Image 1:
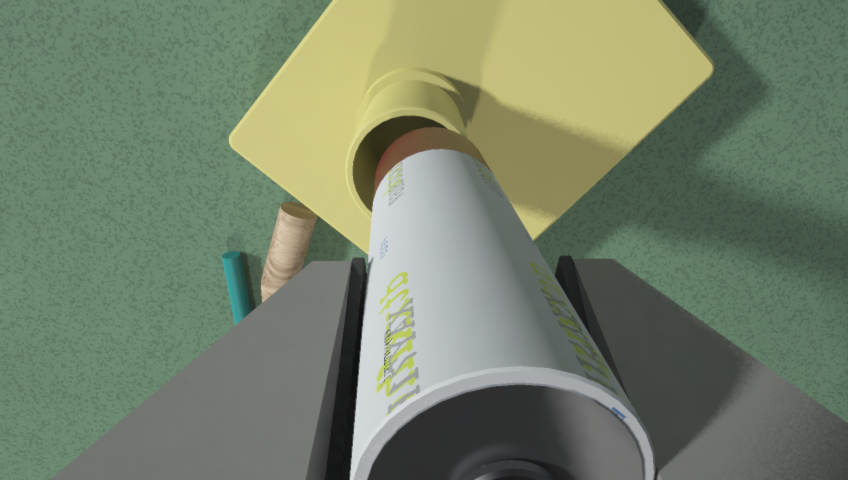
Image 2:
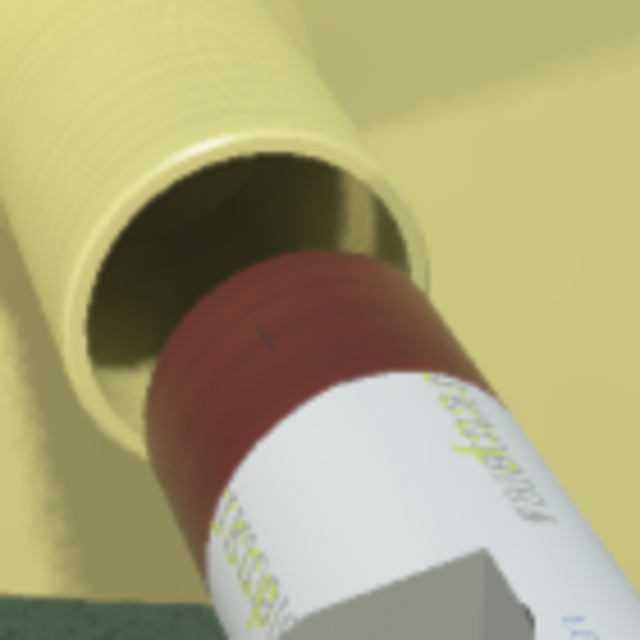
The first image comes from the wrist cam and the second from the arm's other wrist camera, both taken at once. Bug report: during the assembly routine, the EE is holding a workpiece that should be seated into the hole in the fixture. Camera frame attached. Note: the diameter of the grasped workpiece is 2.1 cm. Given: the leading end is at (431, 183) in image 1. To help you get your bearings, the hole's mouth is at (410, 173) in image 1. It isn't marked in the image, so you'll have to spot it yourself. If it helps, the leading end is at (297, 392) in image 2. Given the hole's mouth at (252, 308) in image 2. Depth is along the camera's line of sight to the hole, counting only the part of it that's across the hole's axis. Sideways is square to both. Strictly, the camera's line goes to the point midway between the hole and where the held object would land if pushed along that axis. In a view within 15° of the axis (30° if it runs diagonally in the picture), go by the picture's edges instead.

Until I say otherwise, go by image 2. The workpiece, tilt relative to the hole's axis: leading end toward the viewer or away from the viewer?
toward
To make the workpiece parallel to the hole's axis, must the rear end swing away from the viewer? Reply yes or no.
no
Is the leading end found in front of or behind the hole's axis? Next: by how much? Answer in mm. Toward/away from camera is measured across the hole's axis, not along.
behind, 4.0 mm
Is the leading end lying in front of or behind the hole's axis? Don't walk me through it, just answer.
behind
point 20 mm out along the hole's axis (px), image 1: (408, 210)
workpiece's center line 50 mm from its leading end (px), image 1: (466, 333)
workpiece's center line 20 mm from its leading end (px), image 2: (397, 566)
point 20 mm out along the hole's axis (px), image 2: (334, 459)
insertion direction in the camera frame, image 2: [-0.35, -0.25, 0.90]
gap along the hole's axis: 5.4 mm
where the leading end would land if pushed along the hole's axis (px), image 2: (276, 353)
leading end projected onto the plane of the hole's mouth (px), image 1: (431, 174)
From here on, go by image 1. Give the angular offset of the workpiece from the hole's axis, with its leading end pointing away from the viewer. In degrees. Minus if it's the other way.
0.5
